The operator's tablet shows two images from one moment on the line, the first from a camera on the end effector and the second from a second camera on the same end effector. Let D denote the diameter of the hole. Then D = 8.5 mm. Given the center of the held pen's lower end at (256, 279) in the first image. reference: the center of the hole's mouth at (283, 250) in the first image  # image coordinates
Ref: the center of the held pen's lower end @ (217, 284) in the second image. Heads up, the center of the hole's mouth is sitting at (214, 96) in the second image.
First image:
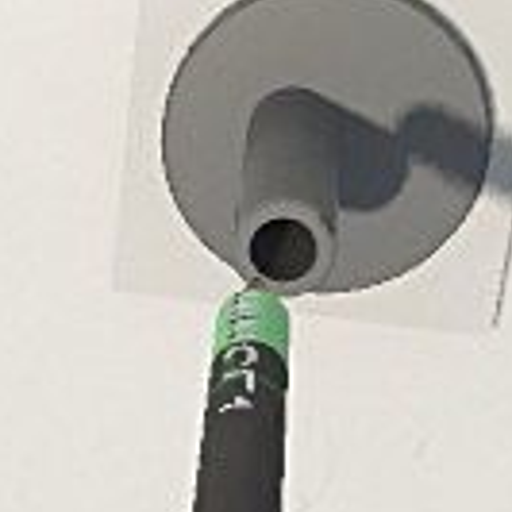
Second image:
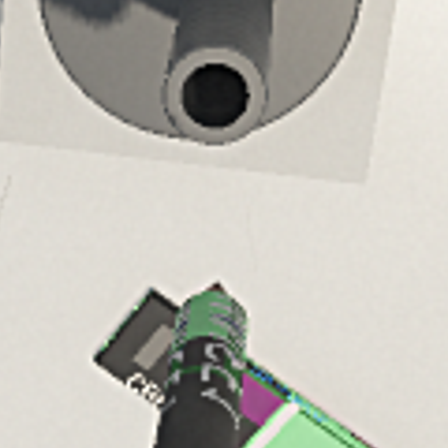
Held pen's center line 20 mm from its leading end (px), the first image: (250, 358)
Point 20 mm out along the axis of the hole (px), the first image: (278, 311)
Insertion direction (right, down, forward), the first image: [0.16, -0.43, 0.89]
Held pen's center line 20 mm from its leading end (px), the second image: (207, 355)
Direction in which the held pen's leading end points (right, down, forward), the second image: [0.18, -0.40, 0.90]
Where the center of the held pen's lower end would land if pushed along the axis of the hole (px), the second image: (228, 175)
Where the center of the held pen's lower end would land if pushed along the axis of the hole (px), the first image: (269, 169)

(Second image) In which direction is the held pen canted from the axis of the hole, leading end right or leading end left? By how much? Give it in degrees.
1° right

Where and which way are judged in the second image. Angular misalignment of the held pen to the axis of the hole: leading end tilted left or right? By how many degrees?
1° right

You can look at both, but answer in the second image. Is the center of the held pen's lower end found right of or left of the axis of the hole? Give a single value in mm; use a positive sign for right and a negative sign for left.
2.8

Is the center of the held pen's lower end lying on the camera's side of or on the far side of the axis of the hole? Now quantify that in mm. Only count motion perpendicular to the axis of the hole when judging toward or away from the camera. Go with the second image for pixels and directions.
10.1 mm to the far side

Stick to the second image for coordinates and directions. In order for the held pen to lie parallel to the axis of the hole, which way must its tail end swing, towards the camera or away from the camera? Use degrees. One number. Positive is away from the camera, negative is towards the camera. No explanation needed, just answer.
1

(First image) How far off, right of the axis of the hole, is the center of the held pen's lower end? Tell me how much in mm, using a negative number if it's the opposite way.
-2.6

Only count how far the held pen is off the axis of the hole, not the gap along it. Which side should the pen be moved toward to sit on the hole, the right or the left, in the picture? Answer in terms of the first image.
right
